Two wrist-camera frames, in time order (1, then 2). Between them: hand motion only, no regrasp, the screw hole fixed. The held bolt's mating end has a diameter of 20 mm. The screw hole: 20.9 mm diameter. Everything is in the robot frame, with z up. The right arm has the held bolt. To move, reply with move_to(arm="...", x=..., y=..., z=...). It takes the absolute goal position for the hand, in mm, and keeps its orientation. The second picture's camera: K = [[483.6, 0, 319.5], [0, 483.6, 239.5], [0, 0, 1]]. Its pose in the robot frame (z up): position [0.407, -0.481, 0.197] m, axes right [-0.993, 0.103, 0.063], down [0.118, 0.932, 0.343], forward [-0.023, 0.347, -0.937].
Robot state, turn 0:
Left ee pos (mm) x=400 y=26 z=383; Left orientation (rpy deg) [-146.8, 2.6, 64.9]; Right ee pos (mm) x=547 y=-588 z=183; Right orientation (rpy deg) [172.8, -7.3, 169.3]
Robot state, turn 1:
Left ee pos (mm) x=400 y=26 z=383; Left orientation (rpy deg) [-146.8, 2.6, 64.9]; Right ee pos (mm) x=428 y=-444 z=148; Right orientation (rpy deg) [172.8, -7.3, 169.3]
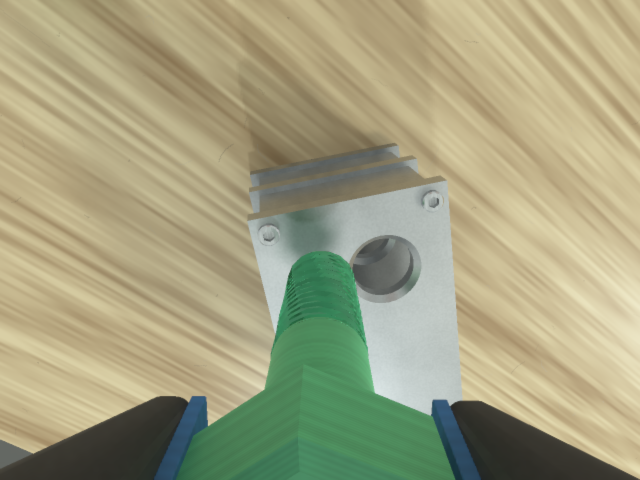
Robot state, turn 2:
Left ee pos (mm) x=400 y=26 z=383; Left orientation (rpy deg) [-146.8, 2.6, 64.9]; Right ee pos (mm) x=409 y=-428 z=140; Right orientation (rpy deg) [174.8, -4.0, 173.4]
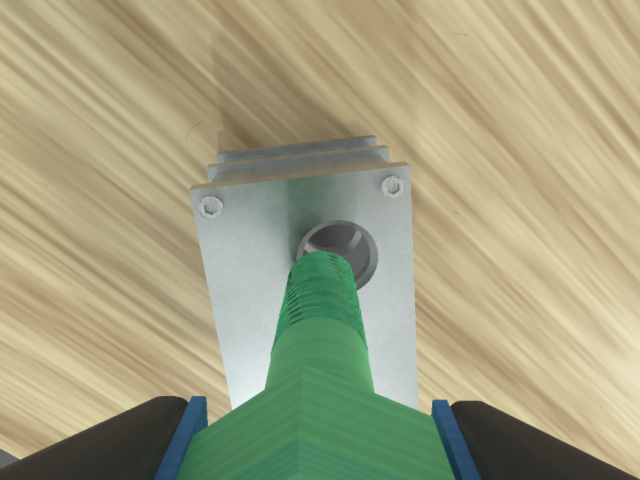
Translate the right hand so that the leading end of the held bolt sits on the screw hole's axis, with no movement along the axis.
move_to(arm="right", x=403, y=-432, z=140)
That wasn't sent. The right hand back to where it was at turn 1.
move_to(arm="right", x=428, y=-444, z=148)
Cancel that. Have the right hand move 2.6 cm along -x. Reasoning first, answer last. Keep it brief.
Now at x=409 y=-428 z=140
Move by x=-26 y=0 z=0
x: 409 - 26 = 383
y: -428 + 0 = -428
z: 140 + 0 = 140
Answer: move_to(arm="right", x=383, y=-428, z=140)
